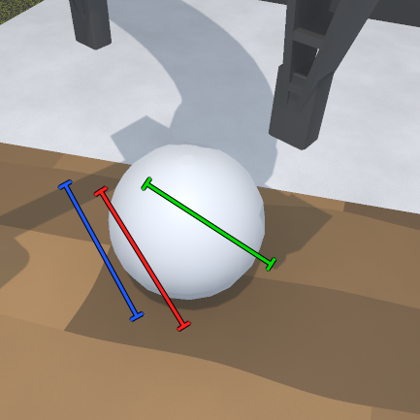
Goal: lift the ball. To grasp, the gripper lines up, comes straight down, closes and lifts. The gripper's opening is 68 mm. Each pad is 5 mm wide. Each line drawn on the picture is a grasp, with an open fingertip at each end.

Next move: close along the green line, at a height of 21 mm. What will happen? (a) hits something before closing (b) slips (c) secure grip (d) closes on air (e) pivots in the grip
c
